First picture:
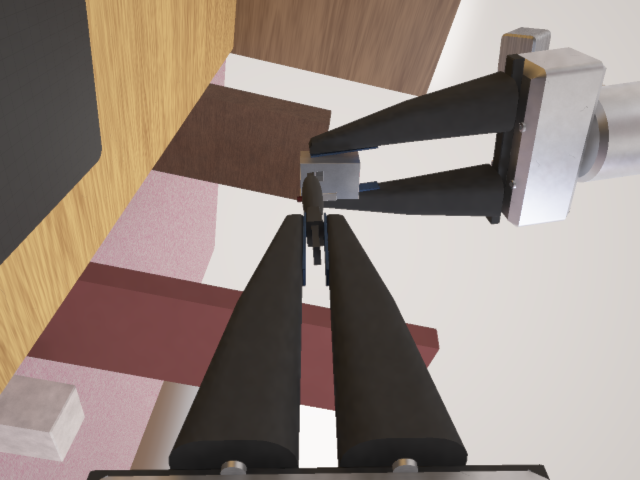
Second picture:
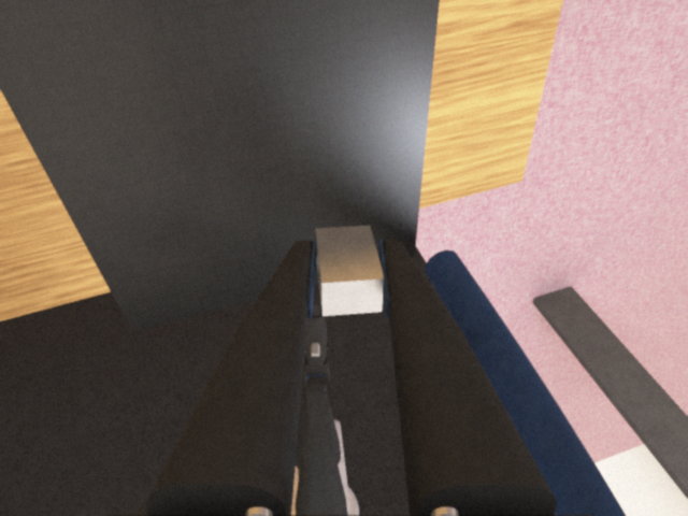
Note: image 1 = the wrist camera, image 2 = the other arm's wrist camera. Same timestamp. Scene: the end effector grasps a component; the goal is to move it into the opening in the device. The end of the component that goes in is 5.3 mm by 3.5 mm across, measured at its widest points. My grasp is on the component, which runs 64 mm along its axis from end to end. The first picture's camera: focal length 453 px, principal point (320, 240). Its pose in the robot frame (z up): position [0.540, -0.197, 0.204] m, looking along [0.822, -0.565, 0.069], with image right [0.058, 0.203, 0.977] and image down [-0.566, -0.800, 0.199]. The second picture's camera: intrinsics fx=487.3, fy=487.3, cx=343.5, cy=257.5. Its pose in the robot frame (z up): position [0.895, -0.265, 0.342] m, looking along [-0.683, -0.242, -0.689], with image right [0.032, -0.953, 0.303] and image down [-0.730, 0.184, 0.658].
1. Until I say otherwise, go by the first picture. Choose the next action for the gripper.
Tilt the component's rear end 2 degrees to the left, pivoting on its tip. Roll it 3 degrees clockwise, as seen from its rear end. Shift the component 4.4 mm to the right and 9.4 mm further from the camera. Then slide it straight in.

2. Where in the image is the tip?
(310, 176)

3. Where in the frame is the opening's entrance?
(319, 176)

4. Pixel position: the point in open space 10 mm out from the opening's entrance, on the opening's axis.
(319, 185)

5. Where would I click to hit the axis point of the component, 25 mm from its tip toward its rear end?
(312, 202)

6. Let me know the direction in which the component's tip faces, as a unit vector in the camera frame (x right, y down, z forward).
[-0.05, -0.58, 0.81]

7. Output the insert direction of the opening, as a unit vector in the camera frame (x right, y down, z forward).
[-0.02, -0.58, 0.81]

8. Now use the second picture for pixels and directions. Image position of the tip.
(313, 302)

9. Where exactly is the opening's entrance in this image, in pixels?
(336, 275)

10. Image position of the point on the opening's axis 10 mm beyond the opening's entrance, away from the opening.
(336, 294)

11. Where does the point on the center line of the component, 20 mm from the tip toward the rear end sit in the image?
(315, 335)

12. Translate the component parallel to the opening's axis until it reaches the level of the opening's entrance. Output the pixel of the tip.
(312, 269)

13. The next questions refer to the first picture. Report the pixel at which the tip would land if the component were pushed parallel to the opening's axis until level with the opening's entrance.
(310, 160)
